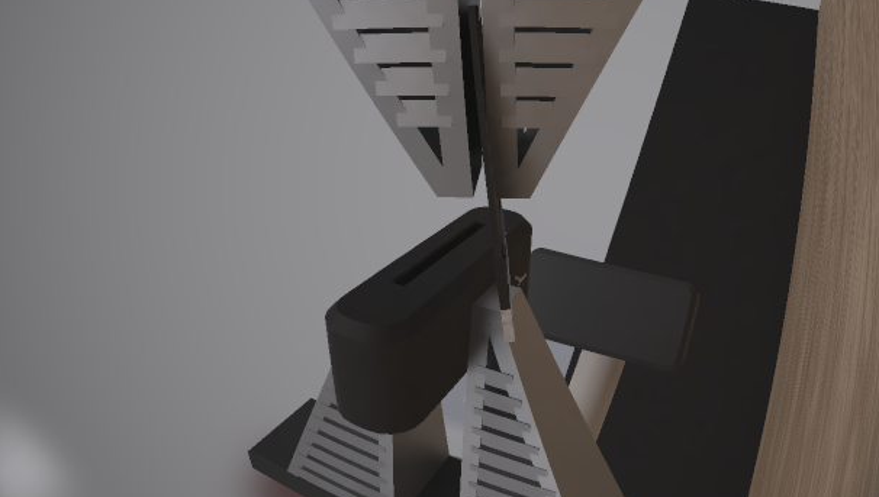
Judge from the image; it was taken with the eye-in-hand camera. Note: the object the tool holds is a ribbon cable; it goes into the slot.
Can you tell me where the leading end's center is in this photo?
[506, 291]
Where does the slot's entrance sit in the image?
[444, 249]
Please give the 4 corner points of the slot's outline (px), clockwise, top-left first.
[393, 281], [477, 220], [486, 222], [403, 284]
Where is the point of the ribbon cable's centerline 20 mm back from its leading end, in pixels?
[487, 135]
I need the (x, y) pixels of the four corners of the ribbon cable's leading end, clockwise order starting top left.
[500, 254], [507, 253], [515, 341], [505, 342]
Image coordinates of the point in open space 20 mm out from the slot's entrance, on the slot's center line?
[447, 119]
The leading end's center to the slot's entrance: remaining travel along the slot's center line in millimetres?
2.3 mm
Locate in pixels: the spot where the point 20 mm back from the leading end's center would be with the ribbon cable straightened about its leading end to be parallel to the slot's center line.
[514, 136]
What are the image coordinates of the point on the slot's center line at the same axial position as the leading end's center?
[444, 235]
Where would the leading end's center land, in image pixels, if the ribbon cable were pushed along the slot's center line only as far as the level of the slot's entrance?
[505, 307]
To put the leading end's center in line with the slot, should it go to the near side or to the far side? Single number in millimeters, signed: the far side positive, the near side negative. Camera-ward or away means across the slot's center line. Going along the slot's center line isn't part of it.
16.7
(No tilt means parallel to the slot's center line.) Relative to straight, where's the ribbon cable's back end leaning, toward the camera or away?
It's leaning away from the camera.
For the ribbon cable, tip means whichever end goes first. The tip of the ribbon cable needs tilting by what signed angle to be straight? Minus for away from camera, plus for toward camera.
-3°
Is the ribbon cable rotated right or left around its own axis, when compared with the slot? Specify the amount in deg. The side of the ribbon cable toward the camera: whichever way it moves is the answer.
Right, 27°
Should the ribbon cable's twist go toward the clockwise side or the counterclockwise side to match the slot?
clockwise
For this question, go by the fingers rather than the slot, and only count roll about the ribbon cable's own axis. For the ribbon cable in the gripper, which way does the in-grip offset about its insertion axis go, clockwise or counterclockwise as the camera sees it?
counterclockwise
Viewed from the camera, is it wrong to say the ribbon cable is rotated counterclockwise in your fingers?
No
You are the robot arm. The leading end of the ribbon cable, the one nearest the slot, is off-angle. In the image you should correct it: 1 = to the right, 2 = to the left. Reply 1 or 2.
2
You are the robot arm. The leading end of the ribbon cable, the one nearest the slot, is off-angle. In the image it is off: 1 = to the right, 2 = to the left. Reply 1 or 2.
1
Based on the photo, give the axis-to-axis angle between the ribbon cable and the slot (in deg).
9°
